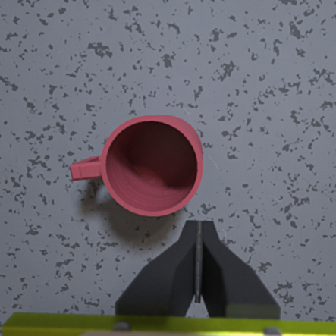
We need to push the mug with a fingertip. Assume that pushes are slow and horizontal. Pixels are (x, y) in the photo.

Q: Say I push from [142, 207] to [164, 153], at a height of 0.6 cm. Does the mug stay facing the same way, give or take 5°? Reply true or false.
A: false
